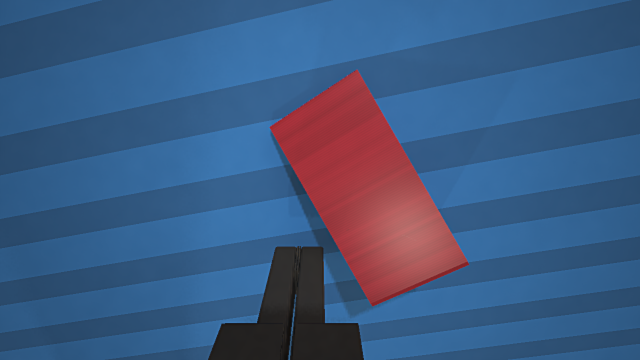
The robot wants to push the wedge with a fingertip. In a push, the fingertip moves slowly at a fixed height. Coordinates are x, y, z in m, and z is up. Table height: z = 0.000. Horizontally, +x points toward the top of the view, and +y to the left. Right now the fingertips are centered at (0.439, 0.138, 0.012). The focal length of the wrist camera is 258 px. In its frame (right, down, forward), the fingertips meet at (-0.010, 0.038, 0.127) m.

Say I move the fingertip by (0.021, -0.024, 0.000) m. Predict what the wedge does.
It slides along with almost no turn.

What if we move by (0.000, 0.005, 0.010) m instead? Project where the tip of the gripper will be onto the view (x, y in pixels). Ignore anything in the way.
(286, 272)

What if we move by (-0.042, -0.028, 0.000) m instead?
(352, 317)

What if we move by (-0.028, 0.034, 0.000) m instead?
(237, 299)

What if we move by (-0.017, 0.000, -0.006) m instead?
(301, 274)
